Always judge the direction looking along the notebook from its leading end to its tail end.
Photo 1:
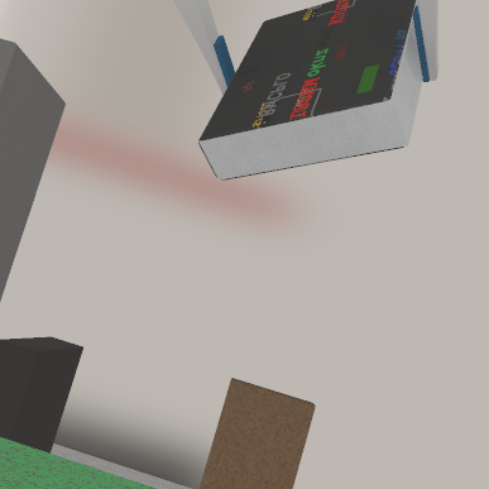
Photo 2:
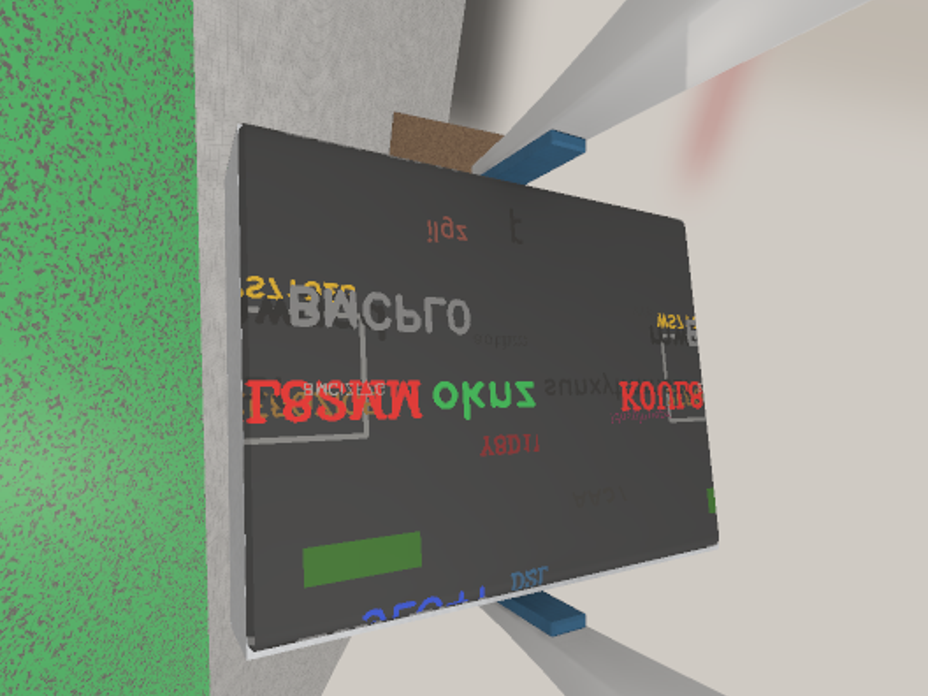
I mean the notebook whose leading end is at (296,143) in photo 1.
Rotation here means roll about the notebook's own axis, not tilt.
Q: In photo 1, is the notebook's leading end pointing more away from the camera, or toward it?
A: toward
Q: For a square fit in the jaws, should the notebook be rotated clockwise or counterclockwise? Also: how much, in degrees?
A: clockwise, 7°
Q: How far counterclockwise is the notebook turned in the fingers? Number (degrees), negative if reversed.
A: 7
